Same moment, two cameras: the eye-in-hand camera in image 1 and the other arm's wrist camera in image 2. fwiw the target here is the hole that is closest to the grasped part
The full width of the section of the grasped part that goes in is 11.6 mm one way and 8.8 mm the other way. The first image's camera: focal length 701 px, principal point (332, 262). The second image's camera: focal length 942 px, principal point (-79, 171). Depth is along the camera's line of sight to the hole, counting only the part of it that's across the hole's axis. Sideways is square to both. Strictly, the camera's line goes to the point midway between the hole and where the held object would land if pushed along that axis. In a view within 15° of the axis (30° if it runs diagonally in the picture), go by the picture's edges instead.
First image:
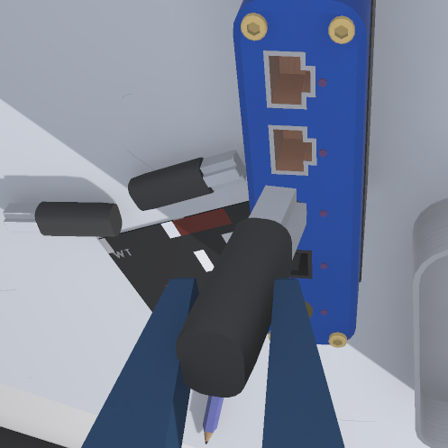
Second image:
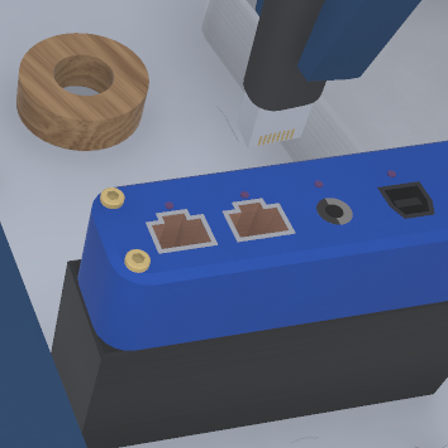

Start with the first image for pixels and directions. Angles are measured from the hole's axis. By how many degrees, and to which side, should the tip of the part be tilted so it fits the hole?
7.1° to the left
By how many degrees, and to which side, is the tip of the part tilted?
7.1° to the right
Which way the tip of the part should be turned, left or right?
It should be turned to the left.
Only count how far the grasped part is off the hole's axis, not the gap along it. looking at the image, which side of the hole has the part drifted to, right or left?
right
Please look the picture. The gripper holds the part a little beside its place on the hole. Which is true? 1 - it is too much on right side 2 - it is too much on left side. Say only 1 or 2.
1
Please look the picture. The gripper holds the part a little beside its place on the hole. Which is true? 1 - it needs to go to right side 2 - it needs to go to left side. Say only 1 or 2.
2
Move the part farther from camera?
Yes
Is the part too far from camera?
No
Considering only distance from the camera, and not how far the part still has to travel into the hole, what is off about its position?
It is too close to the camera
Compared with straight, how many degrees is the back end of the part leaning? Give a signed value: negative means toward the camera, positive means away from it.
-5.8°
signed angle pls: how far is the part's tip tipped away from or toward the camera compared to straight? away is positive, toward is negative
+5.8°
